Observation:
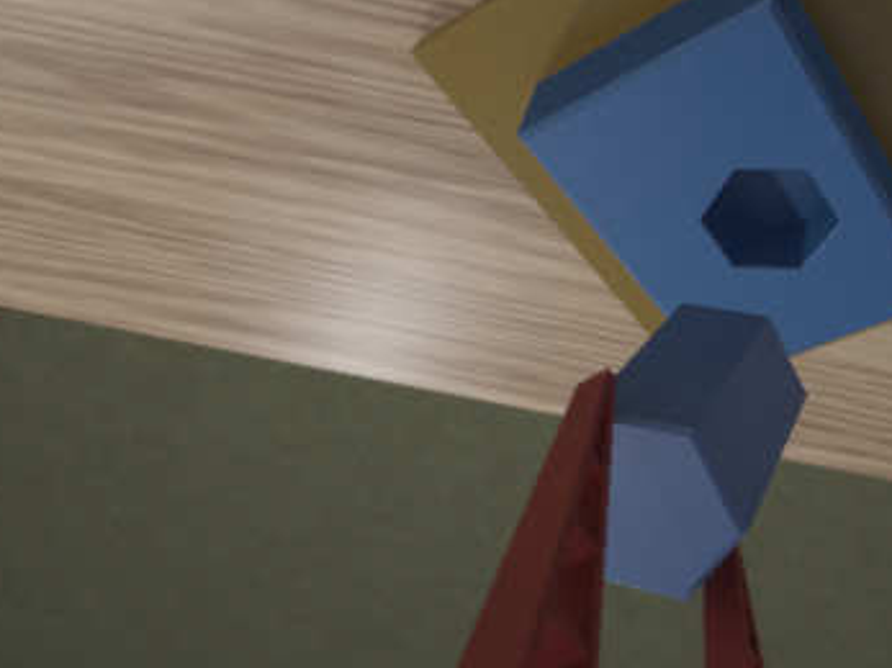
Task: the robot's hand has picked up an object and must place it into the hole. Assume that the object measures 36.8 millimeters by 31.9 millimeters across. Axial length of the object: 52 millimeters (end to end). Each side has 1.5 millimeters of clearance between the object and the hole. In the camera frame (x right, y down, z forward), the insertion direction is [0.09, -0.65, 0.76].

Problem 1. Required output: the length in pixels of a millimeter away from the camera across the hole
2.8
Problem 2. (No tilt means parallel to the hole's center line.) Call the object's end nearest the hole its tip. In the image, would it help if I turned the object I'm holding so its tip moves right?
No
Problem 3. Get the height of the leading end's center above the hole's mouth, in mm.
80 mm
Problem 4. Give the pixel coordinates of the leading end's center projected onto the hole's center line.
[770, 437]
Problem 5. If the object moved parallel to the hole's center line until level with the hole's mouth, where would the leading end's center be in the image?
[733, 167]
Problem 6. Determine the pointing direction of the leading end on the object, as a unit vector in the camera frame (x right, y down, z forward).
[0.33, -0.31, 0.89]
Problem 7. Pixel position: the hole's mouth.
[770, 221]
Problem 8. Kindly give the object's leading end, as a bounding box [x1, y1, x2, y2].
[650, 308, 797, 445]
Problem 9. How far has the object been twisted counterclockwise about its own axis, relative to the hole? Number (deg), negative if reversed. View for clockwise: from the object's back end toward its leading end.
0
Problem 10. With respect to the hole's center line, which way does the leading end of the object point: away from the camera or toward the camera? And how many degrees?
away, 22 deg
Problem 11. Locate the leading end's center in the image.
[721, 377]
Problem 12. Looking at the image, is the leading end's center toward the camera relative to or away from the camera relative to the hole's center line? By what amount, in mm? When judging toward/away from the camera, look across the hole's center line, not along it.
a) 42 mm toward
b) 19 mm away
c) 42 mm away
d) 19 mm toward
d
